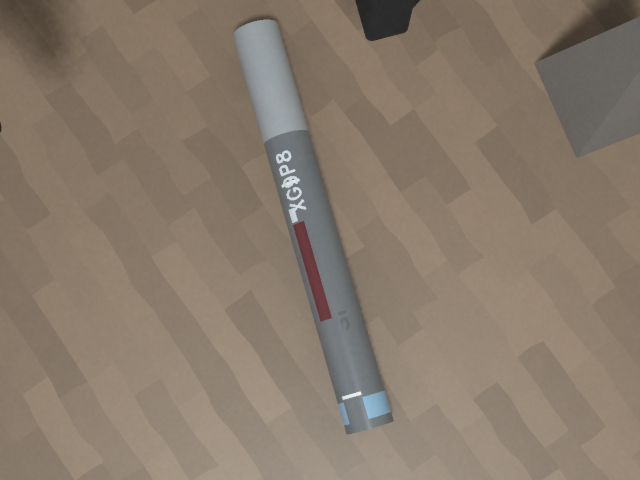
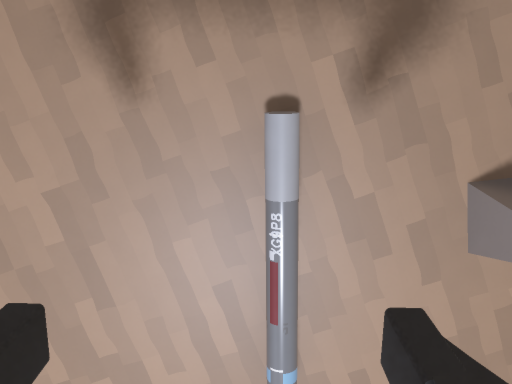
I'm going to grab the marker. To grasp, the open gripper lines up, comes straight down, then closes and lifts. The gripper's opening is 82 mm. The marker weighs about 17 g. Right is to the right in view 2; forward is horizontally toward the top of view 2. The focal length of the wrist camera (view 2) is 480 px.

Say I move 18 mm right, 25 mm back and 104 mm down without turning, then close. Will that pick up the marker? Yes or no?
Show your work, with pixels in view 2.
Open fingertips: [186, 265] and [361, 267]
Their height above the table: 19 mm
Way in: clear.
Between the pads: nothing. They close 3 mm short of it.
Answer: No

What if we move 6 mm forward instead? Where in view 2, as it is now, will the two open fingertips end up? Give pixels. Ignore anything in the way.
[45, 309] and [383, 313]
